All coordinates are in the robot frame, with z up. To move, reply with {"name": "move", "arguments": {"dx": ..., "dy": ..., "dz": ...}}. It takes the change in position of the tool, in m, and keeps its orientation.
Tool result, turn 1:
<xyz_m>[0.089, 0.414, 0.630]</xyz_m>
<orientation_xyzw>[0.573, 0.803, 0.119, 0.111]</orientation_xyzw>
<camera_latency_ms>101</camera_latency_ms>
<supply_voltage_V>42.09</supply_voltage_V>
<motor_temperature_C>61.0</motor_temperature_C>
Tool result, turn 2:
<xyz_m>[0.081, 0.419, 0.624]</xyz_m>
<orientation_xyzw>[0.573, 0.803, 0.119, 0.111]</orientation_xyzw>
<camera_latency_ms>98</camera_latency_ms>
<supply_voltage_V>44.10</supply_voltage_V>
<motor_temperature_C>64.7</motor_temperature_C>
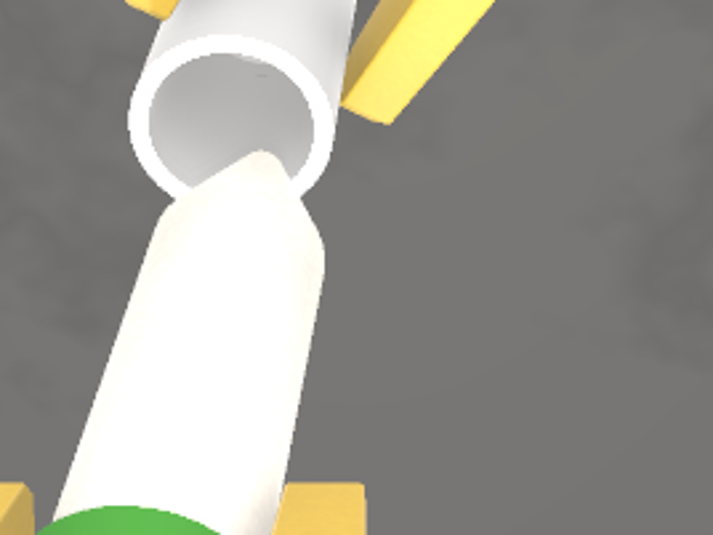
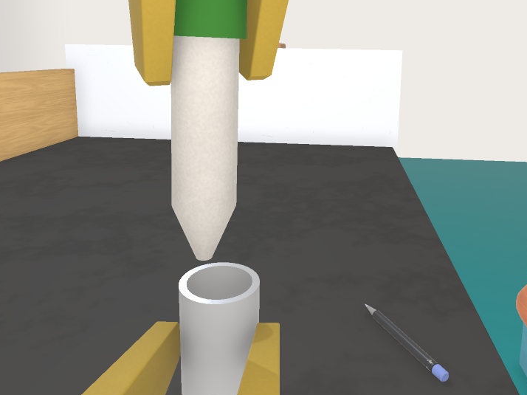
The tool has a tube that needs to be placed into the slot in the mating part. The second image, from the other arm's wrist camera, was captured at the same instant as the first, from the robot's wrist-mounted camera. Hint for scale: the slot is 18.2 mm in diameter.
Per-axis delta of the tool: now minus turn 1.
[-0.008, 0.005, -0.006]

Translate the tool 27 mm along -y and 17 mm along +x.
{"name": "move", "arguments": {"dx": 0.017, "dy": -0.027, "dz": 0.000}}
